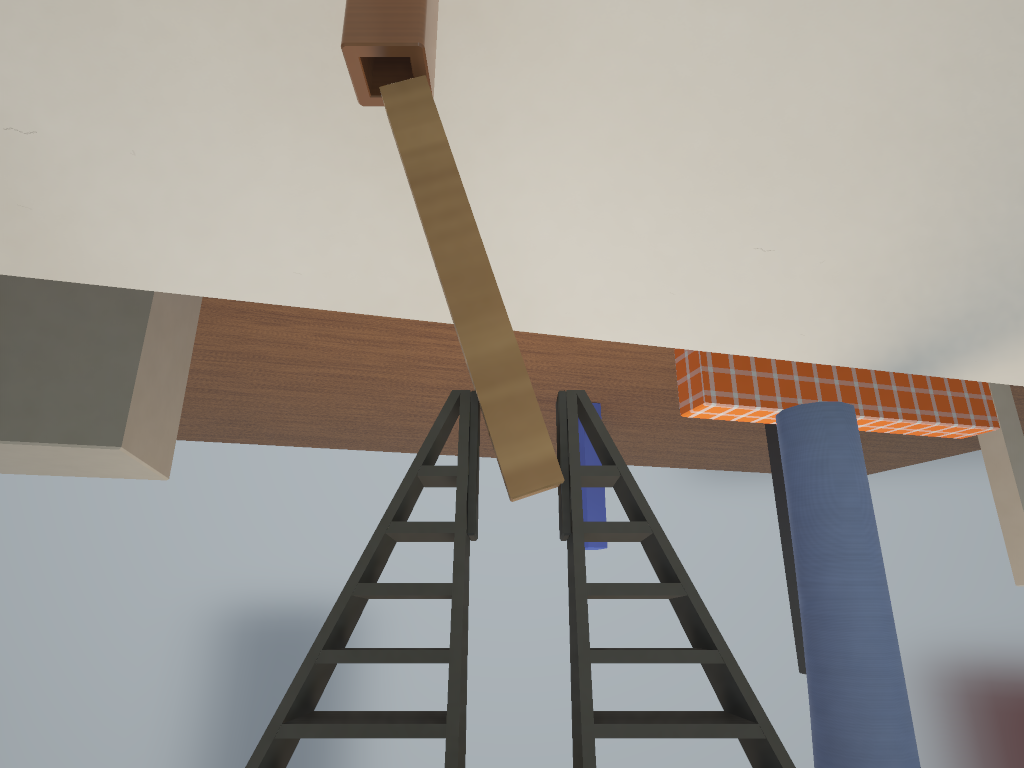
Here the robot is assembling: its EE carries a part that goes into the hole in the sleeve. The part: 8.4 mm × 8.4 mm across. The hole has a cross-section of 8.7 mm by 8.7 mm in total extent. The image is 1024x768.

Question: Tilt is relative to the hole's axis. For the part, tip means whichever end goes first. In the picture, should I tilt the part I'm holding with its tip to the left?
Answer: No
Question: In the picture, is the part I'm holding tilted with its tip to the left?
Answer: Yes
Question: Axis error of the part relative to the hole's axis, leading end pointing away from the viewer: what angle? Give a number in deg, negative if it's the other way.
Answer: -1
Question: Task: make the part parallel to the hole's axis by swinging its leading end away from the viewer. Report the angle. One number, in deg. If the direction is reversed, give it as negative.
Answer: 1
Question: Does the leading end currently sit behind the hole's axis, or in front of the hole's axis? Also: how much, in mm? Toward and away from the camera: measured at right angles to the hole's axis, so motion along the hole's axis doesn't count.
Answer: 1 mm behind
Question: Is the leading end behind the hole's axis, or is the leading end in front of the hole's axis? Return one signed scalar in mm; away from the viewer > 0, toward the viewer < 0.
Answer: 1
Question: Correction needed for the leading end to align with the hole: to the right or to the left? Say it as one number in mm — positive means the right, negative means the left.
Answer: -3
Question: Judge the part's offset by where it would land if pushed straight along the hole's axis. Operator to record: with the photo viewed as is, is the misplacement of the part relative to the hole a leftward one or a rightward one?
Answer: Rightward
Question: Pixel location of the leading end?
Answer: [405, 96]
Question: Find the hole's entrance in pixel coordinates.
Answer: [389, 78]
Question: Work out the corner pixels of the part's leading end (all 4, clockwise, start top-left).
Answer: [378, 85], [424, 73], [430, 106], [387, 117]
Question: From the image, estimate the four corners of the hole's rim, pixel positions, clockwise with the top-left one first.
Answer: [359, 58], [409, 58], [416, 96], [370, 96]
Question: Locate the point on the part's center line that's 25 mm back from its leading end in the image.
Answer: [444, 213]
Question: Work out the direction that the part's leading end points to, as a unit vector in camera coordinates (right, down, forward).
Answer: [-0.31, -0.92, 0.23]
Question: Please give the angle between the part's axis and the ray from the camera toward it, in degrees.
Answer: 50
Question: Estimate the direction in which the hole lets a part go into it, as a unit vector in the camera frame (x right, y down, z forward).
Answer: [0.00, -0.95, 0.32]
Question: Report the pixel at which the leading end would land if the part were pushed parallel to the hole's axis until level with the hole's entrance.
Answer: [406, 85]
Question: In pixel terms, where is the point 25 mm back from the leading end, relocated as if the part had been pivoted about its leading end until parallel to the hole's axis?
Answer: [397, 212]
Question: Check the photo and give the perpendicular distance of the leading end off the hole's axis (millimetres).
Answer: 3
